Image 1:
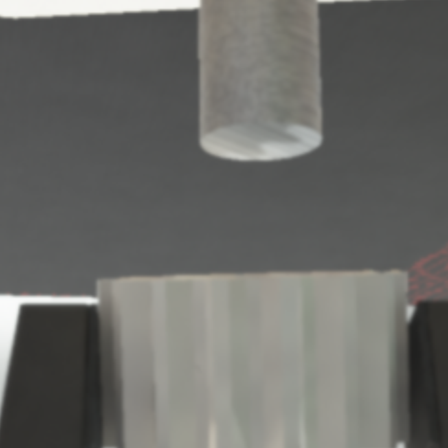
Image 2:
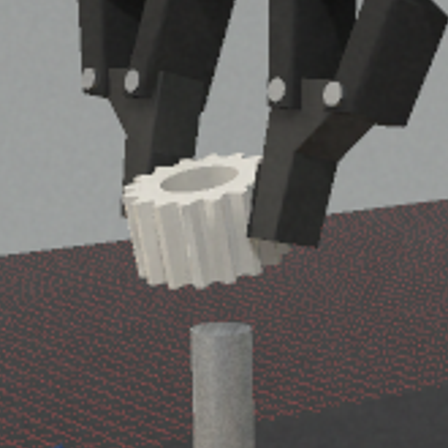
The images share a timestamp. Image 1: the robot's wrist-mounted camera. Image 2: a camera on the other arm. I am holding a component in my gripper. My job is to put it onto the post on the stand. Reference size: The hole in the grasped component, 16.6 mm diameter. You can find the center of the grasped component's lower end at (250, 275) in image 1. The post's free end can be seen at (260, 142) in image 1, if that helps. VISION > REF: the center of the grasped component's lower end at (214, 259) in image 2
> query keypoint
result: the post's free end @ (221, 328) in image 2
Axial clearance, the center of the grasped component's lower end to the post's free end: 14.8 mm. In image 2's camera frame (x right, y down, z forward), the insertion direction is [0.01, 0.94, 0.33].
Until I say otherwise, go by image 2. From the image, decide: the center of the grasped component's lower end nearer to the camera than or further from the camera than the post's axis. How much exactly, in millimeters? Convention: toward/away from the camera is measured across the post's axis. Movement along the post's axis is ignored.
further, 1 mm

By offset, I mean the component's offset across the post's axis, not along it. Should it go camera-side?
Yes.

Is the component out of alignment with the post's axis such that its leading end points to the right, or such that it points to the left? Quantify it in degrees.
right, 8°

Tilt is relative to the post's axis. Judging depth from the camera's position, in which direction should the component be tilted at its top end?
Away from the camera's position

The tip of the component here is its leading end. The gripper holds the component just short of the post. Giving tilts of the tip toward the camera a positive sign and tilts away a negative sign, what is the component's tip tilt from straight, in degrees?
-9°
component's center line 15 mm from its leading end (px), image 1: (253, 416)
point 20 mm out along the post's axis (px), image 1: (264, 323)
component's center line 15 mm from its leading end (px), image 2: (201, 190)
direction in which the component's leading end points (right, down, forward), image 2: [0.15, 0.86, 0.48]
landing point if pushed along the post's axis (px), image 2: (216, 327)
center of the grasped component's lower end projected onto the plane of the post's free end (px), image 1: (247, 142)
